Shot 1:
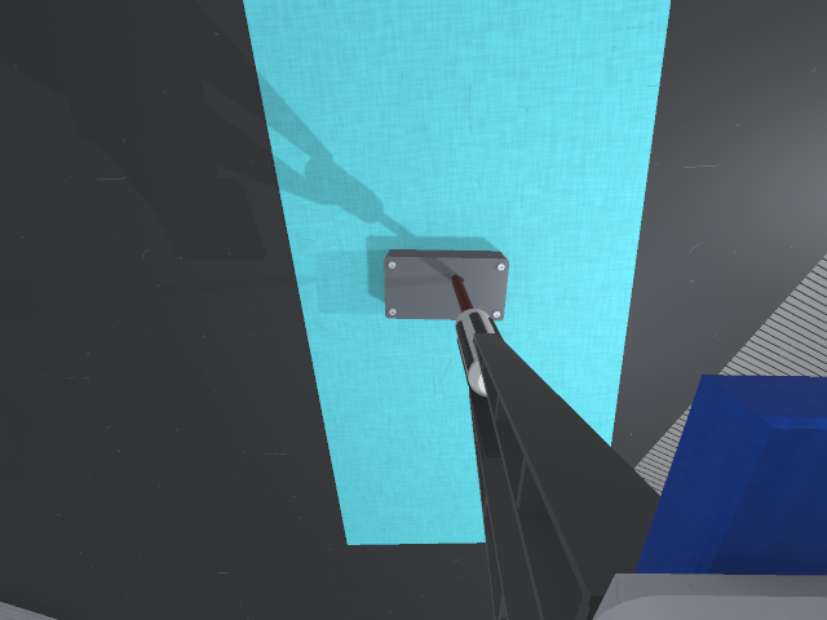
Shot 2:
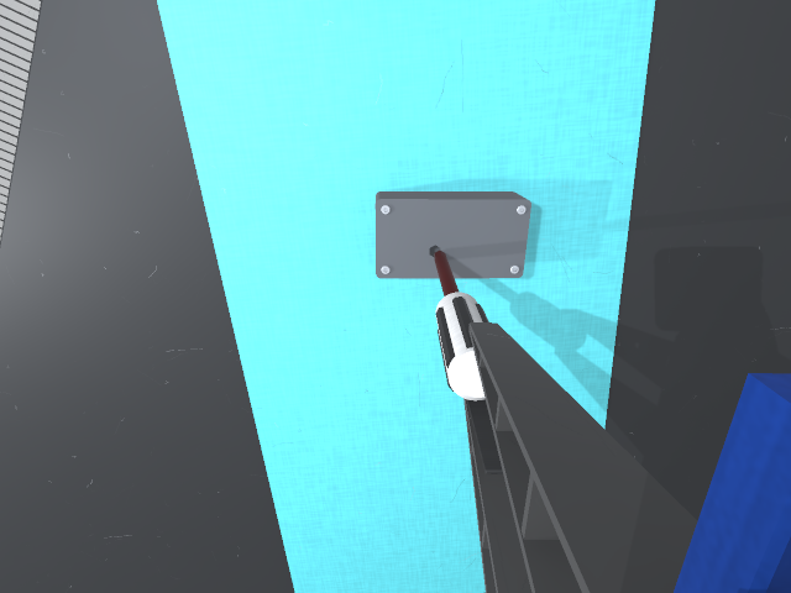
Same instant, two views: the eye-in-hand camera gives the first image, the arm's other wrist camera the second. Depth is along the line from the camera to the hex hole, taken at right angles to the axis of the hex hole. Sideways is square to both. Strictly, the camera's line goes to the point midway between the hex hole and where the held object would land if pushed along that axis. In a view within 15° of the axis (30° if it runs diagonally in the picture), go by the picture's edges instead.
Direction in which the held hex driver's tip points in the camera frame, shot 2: [0.00, -0.36, 0.93]
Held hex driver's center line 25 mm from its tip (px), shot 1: [459, 290]
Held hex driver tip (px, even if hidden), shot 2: [439, 255]
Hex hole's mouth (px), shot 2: [435, 251]
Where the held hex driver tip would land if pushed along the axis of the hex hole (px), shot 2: [439, 254]
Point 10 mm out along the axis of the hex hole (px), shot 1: [460, 285]

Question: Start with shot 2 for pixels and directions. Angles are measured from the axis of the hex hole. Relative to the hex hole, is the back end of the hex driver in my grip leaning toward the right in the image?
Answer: No

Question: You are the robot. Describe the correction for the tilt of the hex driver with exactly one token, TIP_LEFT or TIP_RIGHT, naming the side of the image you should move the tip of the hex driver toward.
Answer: TIP_LEFT
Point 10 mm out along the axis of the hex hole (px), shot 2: [437, 256]

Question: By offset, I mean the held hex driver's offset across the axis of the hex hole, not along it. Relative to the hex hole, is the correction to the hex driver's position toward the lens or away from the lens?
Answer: Toward the lens

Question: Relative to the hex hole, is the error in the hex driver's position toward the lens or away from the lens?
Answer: Away from the lens
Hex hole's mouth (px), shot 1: [458, 281]
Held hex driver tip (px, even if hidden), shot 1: [455, 278]

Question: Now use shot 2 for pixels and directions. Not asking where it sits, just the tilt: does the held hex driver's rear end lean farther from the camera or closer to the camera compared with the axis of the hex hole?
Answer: Closer

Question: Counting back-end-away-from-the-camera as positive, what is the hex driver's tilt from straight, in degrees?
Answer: -2 degrees
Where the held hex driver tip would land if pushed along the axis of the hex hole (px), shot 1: [455, 278]
